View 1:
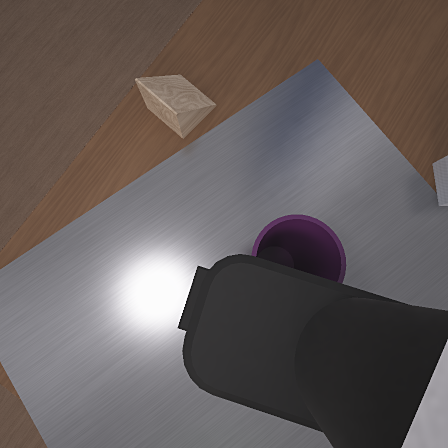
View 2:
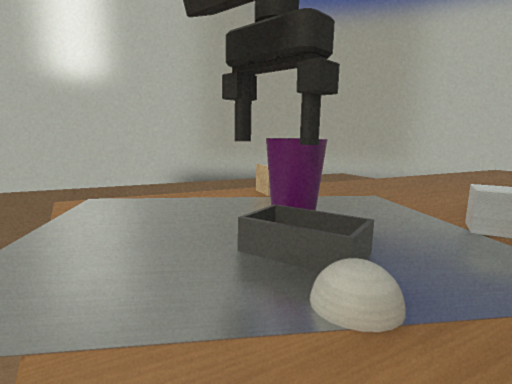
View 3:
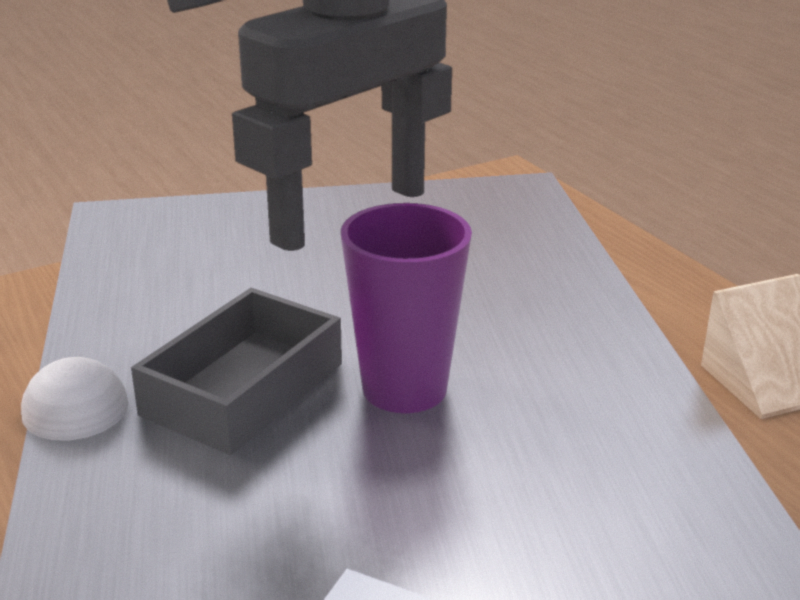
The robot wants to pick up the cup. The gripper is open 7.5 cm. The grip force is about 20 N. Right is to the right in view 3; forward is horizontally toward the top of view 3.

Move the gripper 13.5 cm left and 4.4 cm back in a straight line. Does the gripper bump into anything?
No.
